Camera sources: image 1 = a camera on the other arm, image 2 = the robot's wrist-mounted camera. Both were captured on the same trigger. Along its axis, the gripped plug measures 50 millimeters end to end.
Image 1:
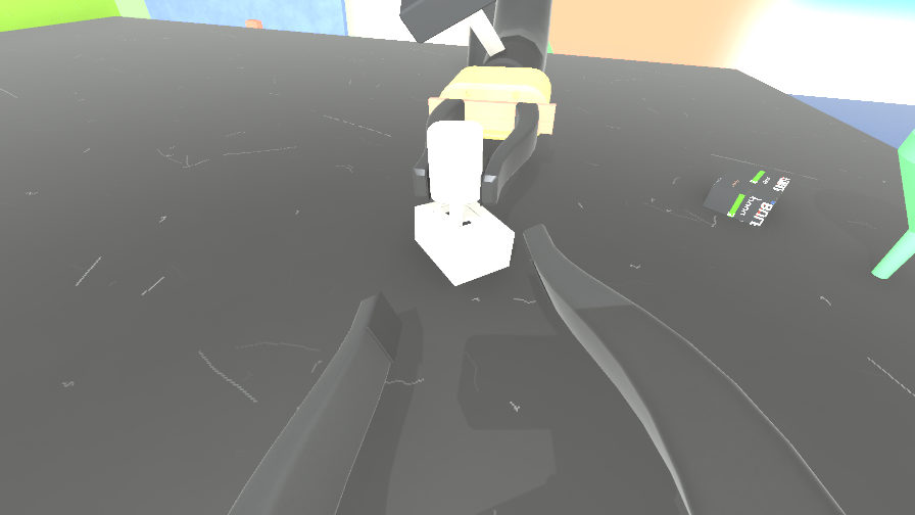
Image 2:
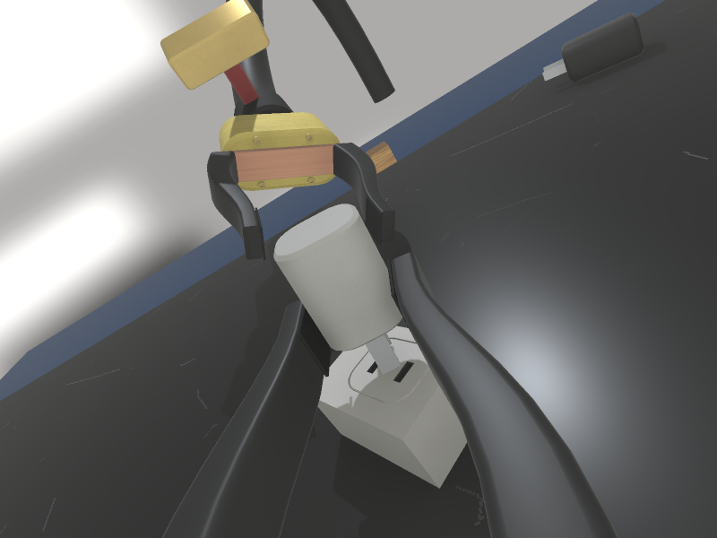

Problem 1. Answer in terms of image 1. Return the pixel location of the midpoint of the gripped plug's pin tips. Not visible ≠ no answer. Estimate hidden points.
x=457, y=219
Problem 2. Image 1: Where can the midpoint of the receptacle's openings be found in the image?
x=458, y=217
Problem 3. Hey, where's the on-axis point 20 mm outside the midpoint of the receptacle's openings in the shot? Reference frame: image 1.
x=460, y=185
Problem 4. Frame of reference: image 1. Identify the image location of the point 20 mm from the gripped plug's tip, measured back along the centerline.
x=456, y=186
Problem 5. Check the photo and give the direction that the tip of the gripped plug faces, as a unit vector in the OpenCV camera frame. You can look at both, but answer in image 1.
[0.02, 0.78, 0.62]
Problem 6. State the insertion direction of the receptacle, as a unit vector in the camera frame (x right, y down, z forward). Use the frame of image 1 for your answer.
[-0.05, 0.79, 0.61]
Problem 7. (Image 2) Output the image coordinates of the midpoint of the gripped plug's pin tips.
x=387, y=358
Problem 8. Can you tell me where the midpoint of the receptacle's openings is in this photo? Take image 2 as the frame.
x=389, y=367
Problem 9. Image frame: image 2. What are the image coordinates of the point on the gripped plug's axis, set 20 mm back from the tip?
x=360, y=310
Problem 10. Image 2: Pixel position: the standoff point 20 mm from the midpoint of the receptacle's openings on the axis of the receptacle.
x=358, y=322
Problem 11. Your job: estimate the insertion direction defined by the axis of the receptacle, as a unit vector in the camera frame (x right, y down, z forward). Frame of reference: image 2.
[0.50, 0.76, 0.42]
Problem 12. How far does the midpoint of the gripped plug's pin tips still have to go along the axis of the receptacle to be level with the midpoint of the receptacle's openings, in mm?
1 mm
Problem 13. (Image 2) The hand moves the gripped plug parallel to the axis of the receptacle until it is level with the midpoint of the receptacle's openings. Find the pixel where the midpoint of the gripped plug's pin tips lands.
x=389, y=360
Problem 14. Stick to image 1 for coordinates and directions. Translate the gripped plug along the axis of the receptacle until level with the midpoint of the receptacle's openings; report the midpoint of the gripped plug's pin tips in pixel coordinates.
x=456, y=220
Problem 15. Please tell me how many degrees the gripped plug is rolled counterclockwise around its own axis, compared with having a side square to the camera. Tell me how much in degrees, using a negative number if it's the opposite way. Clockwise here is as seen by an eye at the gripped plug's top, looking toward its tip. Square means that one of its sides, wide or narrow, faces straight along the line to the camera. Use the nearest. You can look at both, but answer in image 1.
-4
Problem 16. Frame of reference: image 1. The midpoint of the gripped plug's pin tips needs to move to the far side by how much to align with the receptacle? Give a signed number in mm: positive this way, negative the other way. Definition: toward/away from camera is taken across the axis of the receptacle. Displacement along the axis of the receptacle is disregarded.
3
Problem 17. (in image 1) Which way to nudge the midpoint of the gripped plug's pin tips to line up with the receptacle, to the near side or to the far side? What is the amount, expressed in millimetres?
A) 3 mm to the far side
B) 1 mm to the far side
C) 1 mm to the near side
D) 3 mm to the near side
A
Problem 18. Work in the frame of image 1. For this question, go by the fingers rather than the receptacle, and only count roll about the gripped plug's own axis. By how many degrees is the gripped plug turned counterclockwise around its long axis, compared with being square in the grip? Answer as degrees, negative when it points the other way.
10
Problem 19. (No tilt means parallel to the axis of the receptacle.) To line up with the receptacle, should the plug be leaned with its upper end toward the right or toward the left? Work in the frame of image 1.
Its upper end should be leaned toward the right.
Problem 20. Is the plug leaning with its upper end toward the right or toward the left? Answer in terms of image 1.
Its upper end is leaning toward the left.
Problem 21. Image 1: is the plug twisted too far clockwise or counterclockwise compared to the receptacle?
clockwise
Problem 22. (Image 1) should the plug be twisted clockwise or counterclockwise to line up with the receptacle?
counterclockwise
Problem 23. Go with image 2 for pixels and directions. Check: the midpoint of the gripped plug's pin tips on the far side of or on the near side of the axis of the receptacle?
far side
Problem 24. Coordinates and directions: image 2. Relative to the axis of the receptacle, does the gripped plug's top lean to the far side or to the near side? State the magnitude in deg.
0 deg
